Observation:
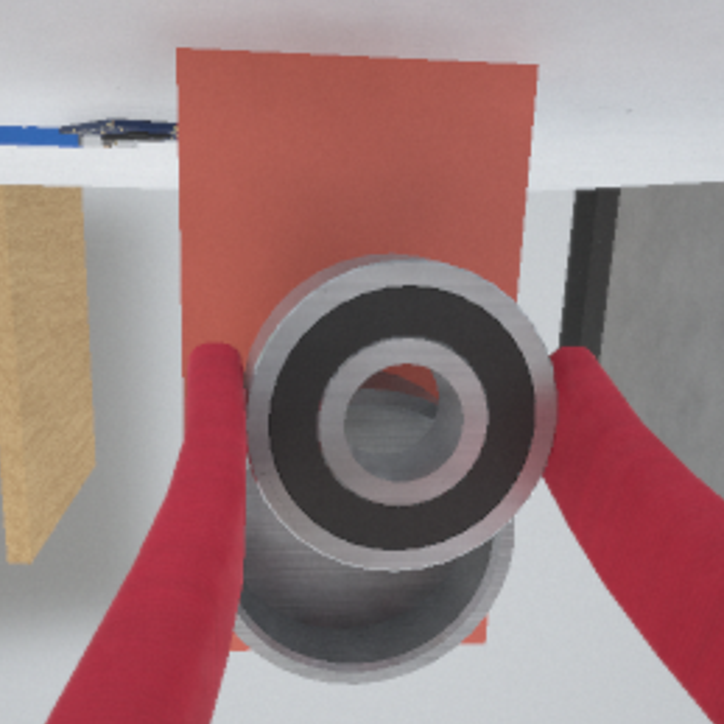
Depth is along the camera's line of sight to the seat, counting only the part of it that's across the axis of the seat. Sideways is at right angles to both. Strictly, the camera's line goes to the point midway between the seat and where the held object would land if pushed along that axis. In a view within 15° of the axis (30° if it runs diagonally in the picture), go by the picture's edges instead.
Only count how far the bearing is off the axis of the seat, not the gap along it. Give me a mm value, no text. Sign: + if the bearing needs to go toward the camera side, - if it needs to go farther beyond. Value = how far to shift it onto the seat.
-16.3
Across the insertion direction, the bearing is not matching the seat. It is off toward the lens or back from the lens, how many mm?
Toward the lens, 16.3 mm.
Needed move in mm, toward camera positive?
-16.3 mm
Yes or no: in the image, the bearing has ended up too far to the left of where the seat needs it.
No
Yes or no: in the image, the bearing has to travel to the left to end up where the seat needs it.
Yes
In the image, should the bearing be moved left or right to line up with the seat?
Left
